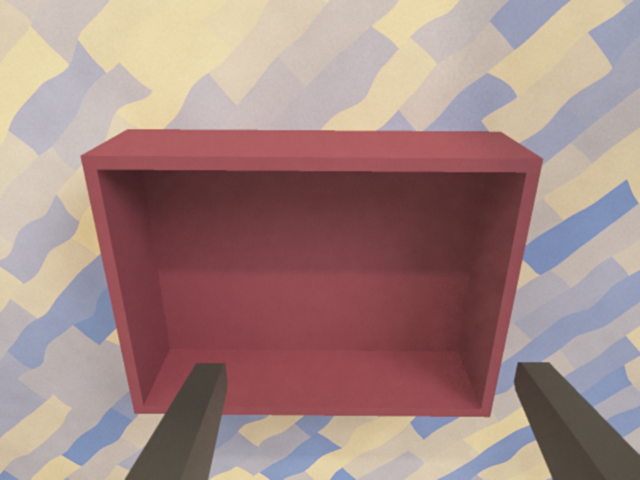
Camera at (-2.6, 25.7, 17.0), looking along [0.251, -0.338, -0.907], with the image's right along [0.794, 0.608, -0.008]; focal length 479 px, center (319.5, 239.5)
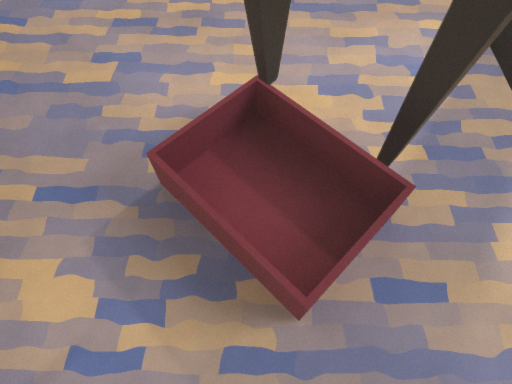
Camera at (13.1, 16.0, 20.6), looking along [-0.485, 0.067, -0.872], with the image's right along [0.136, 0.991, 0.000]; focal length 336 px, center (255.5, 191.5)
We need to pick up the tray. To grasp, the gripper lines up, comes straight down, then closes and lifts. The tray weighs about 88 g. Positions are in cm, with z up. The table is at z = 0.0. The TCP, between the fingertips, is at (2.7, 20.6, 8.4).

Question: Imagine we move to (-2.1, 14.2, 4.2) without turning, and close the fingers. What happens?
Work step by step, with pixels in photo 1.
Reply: Open fingertips: (21, 336) and (219, 335)
Their height above the table: 4.2 cm
Way in: clear.
Between the pads: nothing. They close 0.5 cm short of it.
Answer: The fingers miss it, and close on air.

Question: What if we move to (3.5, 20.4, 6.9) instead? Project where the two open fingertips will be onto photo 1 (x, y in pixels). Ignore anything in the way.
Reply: (260, 351) and (510, 350)
